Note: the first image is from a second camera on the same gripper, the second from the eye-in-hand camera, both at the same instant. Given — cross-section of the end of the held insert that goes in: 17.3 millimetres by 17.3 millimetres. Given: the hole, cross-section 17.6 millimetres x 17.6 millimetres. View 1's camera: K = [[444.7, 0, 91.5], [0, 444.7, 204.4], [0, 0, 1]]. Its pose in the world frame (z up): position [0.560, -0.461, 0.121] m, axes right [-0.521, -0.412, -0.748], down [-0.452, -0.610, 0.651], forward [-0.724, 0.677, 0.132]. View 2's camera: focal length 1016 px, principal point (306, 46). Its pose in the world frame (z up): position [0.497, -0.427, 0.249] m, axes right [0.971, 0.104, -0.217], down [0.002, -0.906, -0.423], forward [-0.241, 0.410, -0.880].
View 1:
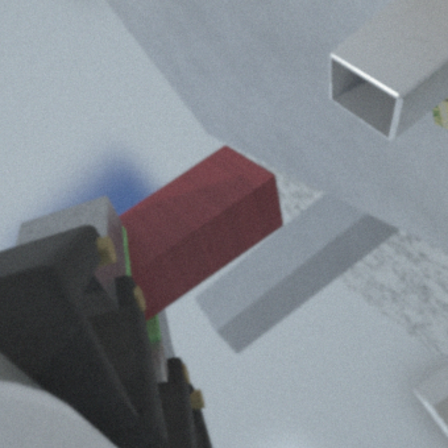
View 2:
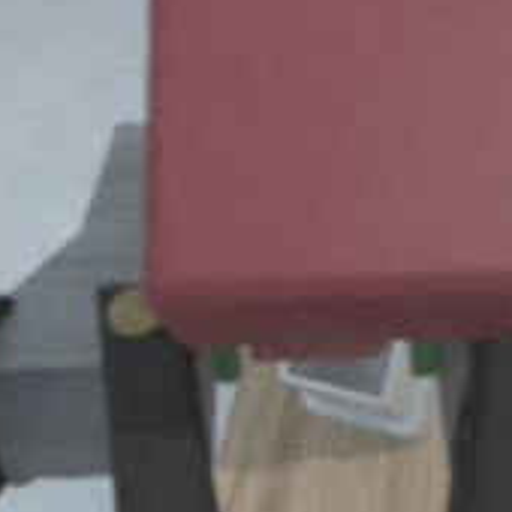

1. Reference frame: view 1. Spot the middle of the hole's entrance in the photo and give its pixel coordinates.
(360, 99)

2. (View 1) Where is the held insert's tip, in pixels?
(255, 183)

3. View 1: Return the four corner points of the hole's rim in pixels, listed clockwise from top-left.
(331, 58), (396, 98), (388, 138), (331, 99)

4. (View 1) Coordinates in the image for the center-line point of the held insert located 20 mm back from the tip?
(190, 228)

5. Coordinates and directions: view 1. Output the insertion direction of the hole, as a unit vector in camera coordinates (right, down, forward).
[0.75, -0.65, -0.13]

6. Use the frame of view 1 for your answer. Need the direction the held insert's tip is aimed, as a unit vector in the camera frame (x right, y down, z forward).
[0.83, -0.55, 0.09]

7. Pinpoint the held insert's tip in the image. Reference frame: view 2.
(311, 299)

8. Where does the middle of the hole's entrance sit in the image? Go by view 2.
(345, 335)

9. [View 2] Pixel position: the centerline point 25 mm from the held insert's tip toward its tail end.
(317, 274)

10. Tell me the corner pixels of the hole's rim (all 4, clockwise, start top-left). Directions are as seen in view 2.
(310, 275), (405, 296), (382, 399), (284, 374)

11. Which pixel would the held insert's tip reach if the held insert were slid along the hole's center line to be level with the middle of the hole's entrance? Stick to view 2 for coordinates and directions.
(349, 336)

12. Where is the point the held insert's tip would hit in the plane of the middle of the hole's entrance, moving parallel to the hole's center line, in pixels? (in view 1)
(360, 97)

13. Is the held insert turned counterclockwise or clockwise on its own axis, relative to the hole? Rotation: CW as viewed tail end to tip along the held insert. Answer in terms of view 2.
counterclockwise

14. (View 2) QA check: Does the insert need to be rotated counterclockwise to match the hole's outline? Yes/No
No

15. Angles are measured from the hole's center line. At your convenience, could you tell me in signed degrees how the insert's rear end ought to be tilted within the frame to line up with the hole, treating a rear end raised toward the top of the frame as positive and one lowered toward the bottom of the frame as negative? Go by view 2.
+5°

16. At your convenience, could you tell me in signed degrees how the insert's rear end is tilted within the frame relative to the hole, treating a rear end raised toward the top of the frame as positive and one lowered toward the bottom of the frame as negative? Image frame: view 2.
-5°

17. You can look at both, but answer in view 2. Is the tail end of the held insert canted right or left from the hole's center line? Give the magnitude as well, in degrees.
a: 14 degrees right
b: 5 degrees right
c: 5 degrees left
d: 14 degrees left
a

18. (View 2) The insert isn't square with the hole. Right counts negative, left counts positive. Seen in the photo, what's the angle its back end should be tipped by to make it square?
14°

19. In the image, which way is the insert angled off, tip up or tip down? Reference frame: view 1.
Tip down

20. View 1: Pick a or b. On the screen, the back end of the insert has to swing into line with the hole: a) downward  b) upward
a
